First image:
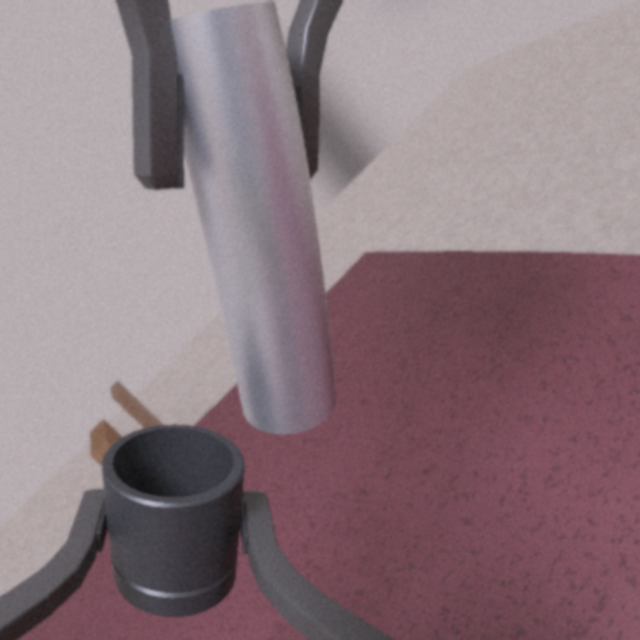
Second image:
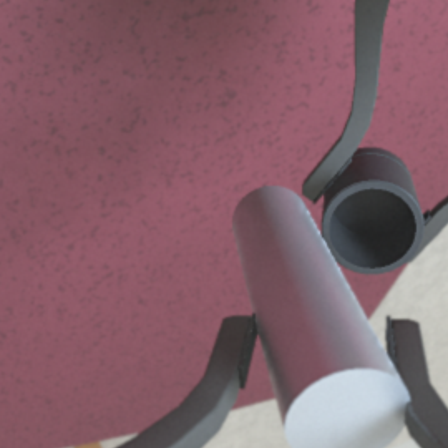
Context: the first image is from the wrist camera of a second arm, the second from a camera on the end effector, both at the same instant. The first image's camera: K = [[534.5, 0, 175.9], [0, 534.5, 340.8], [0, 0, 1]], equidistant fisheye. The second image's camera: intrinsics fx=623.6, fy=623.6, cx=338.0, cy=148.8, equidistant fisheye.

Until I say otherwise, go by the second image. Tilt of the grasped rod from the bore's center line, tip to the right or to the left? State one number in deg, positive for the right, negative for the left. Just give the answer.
-15
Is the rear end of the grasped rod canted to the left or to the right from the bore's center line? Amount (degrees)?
right, 15°
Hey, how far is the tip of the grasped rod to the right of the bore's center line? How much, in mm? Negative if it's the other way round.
-23.5
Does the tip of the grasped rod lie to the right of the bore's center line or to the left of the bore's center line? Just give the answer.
left
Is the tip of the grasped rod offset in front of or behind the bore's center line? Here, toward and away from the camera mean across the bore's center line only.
in front
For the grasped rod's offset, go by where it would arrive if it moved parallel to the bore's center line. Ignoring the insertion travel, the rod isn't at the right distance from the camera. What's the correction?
Move it farther from the camera.
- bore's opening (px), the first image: [173, 459]
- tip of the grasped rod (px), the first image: [289, 402]
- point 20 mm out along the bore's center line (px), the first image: [171, 350]
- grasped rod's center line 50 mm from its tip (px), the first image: [239, 124]
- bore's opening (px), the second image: [372, 229]
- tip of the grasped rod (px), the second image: [270, 221]
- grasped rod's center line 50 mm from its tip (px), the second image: [320, 350]
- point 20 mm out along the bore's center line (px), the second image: [376, 269]
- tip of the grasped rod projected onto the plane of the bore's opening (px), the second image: [272, 212]
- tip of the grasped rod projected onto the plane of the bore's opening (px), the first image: [287, 426]
